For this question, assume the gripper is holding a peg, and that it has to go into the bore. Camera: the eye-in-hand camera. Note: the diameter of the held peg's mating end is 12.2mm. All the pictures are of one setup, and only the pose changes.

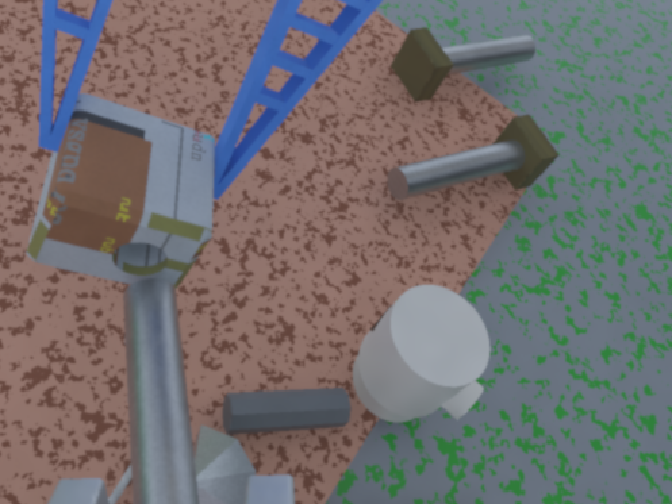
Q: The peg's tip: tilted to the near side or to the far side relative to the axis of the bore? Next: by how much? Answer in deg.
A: 3° to the far side
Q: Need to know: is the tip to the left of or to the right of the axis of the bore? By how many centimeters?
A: 0.31 cm right
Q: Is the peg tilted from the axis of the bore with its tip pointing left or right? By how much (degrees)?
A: 8° left
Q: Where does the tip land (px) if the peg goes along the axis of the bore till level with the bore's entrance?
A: (151, 284)

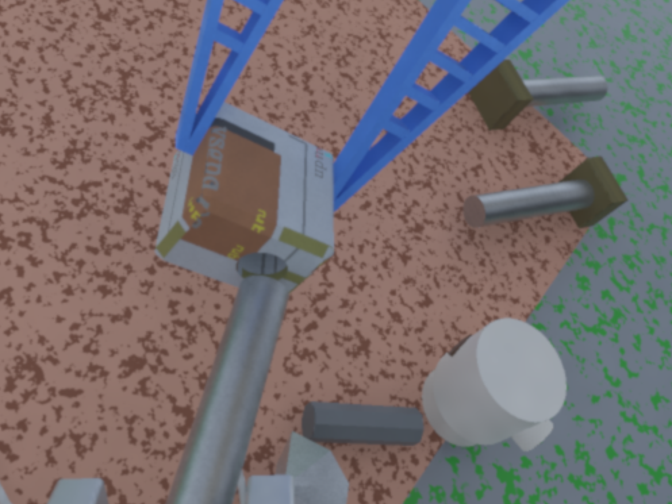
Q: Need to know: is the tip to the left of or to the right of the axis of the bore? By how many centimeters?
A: 0.10 cm right
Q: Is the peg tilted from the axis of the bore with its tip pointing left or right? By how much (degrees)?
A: 11° right
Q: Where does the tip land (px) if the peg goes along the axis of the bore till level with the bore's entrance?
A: (265, 277)

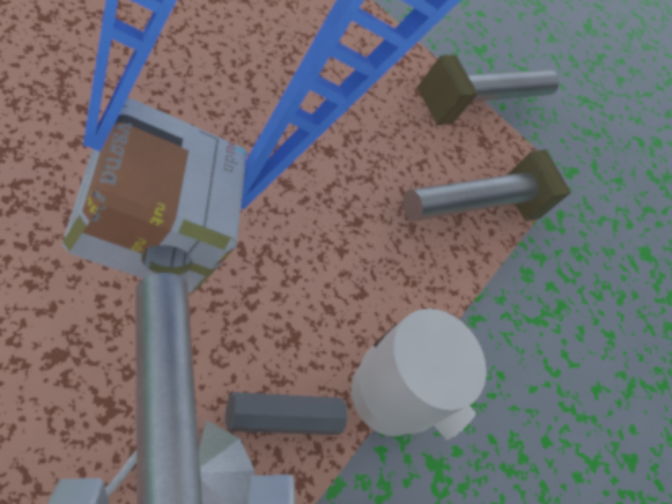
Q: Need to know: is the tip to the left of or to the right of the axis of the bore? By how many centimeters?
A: 0.00 cm
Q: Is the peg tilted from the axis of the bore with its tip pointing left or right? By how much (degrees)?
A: 10° left
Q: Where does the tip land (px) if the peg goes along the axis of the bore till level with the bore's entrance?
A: (167, 260)

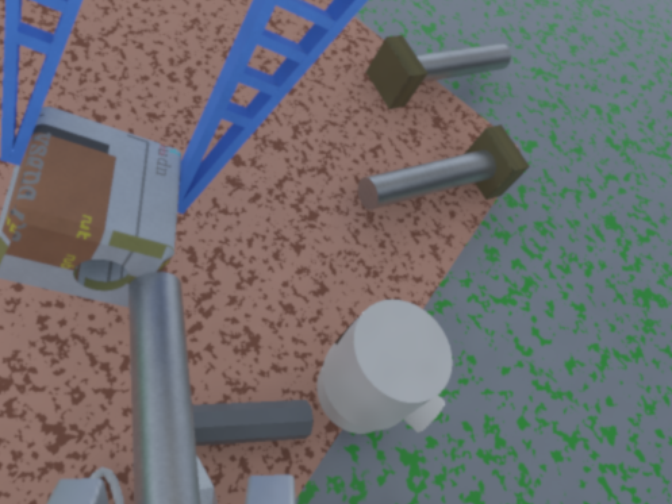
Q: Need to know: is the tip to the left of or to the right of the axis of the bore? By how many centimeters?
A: 1.22 cm right
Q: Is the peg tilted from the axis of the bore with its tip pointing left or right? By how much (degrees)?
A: 7° left
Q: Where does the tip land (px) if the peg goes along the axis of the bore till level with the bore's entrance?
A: (155, 284)

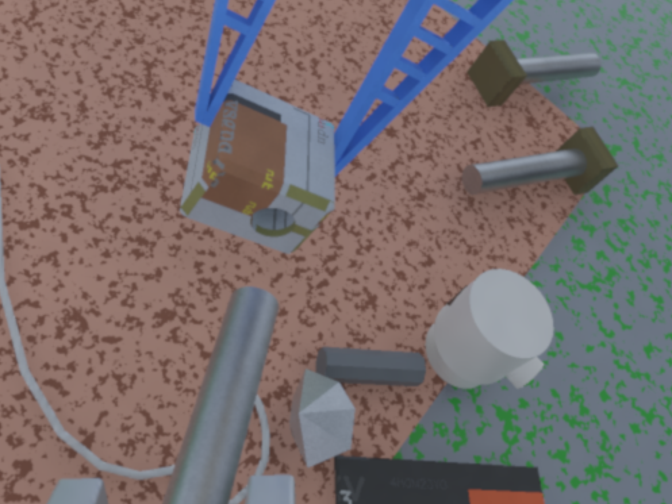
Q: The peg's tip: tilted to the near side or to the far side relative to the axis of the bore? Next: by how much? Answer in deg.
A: 6° to the far side
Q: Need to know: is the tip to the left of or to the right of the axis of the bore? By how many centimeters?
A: 0.31 cm left
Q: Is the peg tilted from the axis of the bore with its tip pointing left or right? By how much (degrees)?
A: 9° right
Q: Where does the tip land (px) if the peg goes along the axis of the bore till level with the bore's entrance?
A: (261, 216)

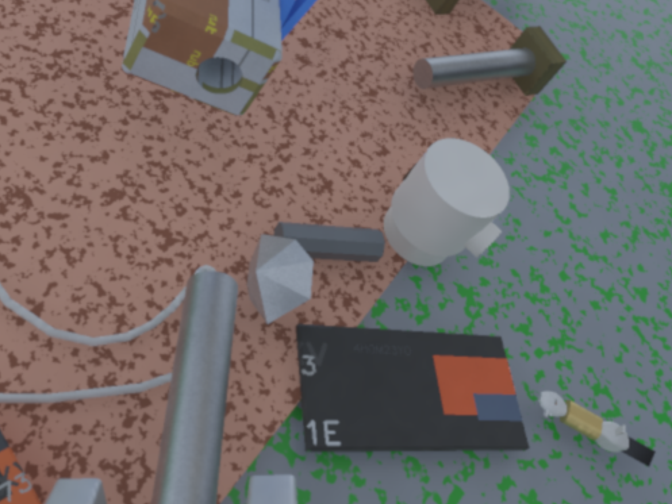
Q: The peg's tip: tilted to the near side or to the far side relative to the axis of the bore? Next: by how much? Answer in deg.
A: 1° to the near side
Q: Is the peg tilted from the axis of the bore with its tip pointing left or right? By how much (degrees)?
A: 4° right
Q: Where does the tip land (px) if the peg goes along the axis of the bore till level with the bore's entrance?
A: (218, 135)

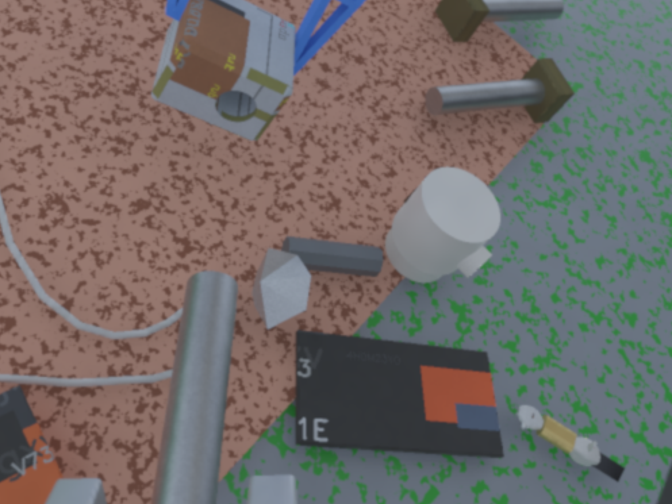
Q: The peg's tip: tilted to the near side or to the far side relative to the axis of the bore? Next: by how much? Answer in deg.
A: 0°
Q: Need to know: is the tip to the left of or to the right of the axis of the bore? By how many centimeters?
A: 0.00 cm
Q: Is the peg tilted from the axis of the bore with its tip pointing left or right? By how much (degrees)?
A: 0°
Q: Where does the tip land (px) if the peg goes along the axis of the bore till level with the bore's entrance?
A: (236, 106)

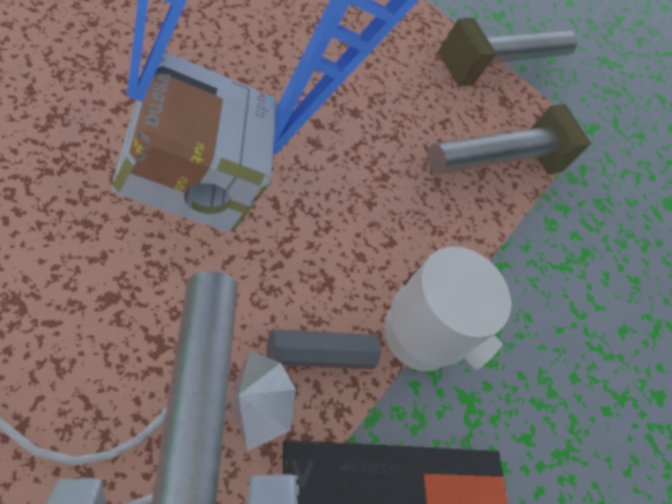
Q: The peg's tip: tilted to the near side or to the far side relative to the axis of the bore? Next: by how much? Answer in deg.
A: 0°
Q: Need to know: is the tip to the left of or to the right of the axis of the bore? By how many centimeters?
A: 0.42 cm right
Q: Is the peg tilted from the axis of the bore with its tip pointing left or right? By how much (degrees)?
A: 0°
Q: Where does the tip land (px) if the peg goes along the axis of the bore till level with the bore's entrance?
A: (224, 197)
